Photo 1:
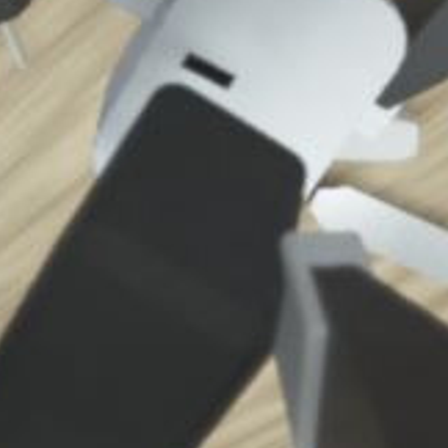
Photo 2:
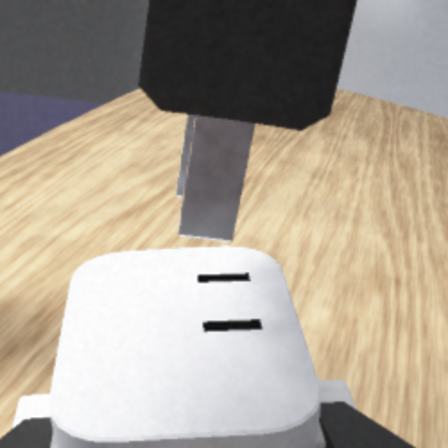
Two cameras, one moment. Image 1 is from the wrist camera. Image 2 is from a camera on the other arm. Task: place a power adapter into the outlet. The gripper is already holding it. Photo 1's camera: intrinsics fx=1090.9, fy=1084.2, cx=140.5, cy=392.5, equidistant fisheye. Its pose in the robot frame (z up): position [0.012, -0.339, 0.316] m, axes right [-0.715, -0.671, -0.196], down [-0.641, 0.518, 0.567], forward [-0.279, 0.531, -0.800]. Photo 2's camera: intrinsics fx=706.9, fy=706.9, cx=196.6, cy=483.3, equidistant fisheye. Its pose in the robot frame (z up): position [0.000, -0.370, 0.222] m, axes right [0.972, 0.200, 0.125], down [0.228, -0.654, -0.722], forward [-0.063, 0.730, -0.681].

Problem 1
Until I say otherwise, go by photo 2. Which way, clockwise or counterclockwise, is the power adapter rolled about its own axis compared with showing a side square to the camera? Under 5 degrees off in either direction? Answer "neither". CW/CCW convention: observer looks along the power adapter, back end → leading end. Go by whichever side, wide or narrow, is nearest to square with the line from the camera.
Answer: Counterclockwise
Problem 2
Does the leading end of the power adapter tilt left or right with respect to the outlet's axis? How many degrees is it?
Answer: 9.7 degrees left
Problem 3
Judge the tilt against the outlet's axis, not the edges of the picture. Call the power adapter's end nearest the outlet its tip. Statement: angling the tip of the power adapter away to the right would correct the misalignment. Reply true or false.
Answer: true
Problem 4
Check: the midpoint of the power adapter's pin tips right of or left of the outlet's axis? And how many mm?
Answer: 3.2 mm left
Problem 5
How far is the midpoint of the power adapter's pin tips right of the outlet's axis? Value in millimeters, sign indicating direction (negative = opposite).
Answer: -3.2
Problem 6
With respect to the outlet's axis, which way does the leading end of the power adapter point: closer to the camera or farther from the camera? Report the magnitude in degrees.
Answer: 0.8 degrees closer
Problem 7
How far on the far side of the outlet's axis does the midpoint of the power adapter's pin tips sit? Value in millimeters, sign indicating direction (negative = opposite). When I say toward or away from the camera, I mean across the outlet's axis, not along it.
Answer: +0.6
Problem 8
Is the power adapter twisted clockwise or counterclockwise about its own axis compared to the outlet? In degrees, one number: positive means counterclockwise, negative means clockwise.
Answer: -0.6
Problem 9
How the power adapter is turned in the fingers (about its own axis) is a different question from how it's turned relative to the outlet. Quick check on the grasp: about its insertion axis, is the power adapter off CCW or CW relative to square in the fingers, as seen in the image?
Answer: CW
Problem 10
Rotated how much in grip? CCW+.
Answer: -30.8°
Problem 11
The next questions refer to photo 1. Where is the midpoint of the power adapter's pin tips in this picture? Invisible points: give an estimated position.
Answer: (201, 161)
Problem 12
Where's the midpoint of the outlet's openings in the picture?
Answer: (185, 108)
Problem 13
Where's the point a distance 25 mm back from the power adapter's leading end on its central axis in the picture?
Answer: (164, 245)
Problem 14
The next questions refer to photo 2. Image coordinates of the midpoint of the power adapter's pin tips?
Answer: (201, 216)
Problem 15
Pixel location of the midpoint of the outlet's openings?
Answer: (227, 300)
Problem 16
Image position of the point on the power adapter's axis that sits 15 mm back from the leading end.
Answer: (221, 101)
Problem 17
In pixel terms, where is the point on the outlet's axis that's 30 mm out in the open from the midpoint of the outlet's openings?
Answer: (227, 74)
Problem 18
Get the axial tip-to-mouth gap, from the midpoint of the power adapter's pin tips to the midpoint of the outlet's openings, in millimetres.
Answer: 11.8
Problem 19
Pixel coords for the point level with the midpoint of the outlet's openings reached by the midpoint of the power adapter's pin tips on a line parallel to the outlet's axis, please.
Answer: (203, 298)
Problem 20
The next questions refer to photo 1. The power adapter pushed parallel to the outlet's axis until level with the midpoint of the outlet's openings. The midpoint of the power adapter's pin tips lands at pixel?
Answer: (202, 123)
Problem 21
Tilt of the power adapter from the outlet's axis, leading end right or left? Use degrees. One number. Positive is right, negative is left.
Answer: +8.7
